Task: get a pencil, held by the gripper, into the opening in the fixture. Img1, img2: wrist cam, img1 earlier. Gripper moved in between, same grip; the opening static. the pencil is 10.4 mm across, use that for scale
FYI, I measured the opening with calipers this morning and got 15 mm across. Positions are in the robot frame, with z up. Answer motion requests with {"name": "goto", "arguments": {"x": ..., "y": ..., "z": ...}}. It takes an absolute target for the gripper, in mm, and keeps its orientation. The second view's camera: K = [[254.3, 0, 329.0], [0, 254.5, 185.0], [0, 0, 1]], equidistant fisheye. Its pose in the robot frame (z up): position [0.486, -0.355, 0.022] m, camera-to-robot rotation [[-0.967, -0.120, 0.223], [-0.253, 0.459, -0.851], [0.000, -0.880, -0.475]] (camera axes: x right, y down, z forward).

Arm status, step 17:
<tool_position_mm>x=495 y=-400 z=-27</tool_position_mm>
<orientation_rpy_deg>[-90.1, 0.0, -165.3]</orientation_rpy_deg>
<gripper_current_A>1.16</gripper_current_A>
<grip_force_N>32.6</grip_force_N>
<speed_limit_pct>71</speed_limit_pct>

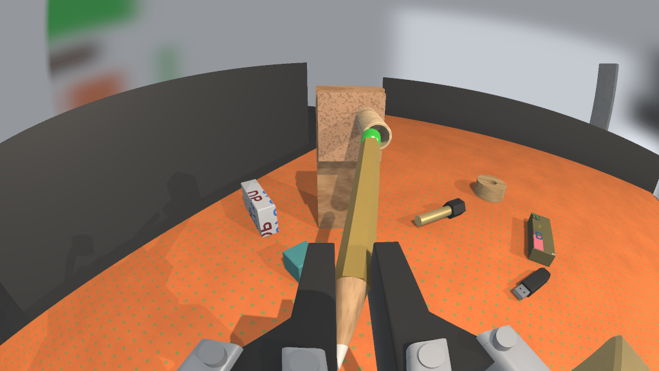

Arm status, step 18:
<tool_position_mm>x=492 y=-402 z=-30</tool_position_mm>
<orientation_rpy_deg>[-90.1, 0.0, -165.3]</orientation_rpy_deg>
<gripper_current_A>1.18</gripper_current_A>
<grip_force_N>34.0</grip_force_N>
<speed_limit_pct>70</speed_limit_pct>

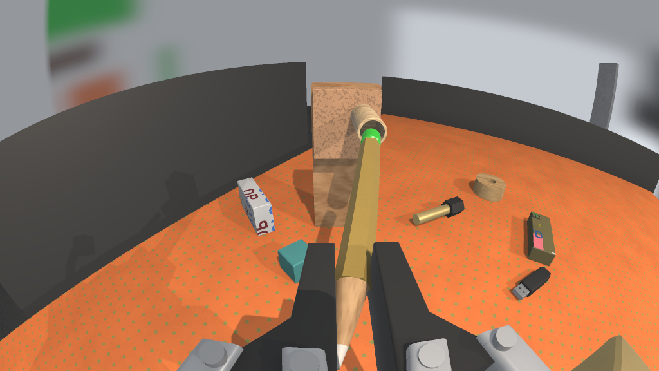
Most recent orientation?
[-90.1, 0.0, -165.3]

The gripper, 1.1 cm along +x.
{"name": "goto", "arguments": {"x": 503, "y": -402, "z": -30}}

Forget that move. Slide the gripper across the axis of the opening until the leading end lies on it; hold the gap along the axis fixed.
{"name": "goto", "arguments": {"x": 490, "y": -403, "z": -31}}
